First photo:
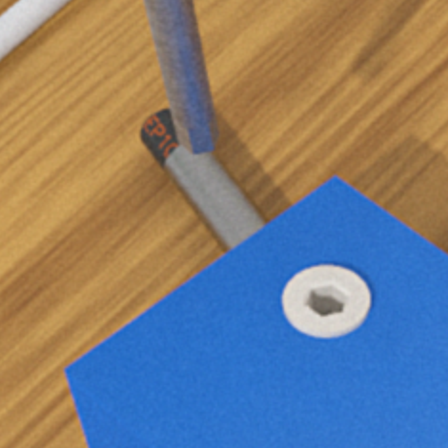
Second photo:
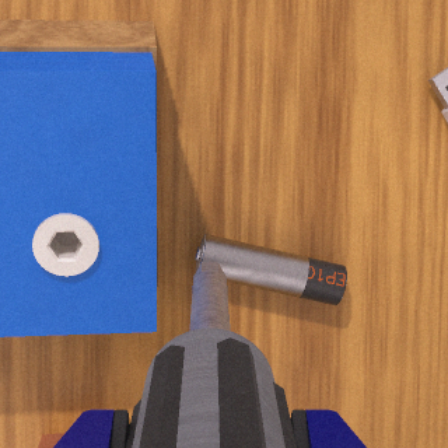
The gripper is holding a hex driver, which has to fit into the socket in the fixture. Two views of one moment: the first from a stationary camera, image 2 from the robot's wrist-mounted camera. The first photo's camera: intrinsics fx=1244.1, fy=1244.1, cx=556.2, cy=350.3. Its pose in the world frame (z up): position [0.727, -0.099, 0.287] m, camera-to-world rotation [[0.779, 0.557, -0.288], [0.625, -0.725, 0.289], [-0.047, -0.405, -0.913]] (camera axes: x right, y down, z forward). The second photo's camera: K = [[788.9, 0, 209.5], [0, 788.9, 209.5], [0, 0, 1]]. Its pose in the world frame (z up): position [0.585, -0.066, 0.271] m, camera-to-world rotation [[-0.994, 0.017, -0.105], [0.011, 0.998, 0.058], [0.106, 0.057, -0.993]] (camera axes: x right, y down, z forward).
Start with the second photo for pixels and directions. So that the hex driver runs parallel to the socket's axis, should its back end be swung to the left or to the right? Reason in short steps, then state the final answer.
Tip at (209, 275)
50 mm back along its center line: (209, 343)
If it were straight, that would be at (234, 375)
The difference has a component of 24.5 px to the left
At about 4.78 px/mm, that's 24.5 / 4.78 = 5.1 mm
Its back end leans asin(5.1 / 50) = 6° that way, so its tip points to the right
=> Right
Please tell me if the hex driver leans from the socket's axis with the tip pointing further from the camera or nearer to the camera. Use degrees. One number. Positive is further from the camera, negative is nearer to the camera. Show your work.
Tip at (209, 275)
50 mm back along its center line: (209, 343)
If it were straight, that would be at (234, 375)
The difference has a component of 30.9 px nearer to the camera
At about 4.21 px/mm, that's 30.9 / 4.21 = 7.3 mm
Its back end leans asin(7.3 / 50) = 8° that way, so its tip points further from the camera
=> 8
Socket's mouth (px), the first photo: (326, 298)
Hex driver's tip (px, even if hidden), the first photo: (199, 140)
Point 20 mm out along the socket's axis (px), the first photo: (325, 237)
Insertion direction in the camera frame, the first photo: [-0.13, 0.59, 0.79]
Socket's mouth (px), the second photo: (65, 246)
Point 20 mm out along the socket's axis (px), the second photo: (60, 275)
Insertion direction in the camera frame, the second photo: [-0.10, -0.34, 0.94]
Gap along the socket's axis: 19.1 mm
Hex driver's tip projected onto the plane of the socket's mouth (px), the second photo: (203, 248)
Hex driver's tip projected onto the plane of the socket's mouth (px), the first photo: (207, 200)
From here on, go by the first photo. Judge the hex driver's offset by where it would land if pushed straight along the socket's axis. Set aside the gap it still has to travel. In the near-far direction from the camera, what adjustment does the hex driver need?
Move it nearer the camera.
